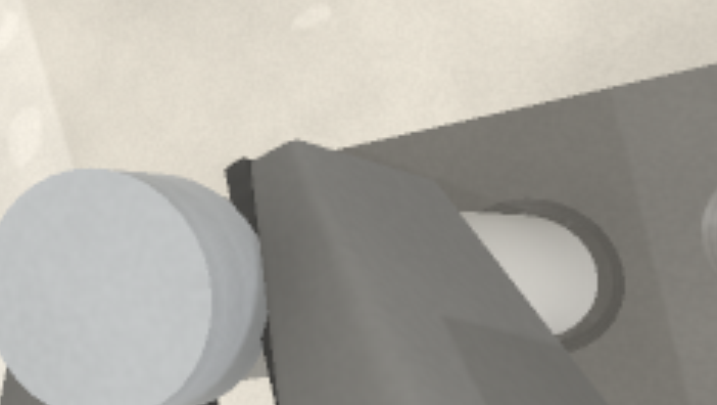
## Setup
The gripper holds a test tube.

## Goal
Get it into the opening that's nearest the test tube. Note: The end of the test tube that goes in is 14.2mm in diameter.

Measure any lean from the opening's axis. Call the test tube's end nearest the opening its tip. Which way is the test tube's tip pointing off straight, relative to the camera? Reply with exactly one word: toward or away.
away

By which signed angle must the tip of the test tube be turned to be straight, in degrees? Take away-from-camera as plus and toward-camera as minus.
-6°
